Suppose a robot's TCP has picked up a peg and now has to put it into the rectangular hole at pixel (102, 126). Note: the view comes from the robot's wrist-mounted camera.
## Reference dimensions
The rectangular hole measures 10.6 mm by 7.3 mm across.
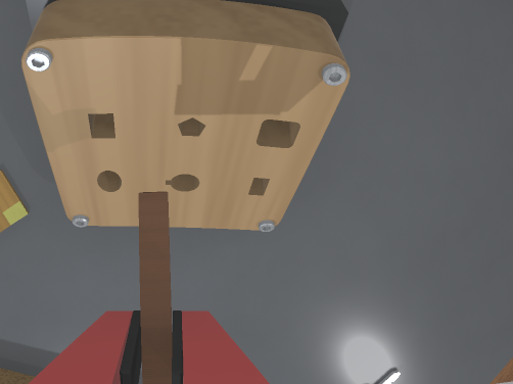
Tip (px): (154, 198)
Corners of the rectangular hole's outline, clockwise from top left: (87, 113), (113, 113), (115, 138), (91, 138)
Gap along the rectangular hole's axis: 27.3 mm
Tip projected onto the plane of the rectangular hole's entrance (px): (156, 122)
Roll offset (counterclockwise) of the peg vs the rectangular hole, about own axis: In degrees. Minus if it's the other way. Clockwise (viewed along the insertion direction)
3
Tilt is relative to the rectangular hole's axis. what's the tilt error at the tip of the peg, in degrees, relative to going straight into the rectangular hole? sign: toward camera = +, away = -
+16°
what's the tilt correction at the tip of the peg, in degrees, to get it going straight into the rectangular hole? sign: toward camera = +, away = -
-16°
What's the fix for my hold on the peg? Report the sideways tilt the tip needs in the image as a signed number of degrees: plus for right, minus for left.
4°
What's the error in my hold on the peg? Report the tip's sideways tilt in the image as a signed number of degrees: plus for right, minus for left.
-4°
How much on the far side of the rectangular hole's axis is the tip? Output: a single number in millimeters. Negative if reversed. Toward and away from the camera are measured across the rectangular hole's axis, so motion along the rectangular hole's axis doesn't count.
-3.4
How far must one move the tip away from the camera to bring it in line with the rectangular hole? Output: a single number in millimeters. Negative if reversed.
3.4
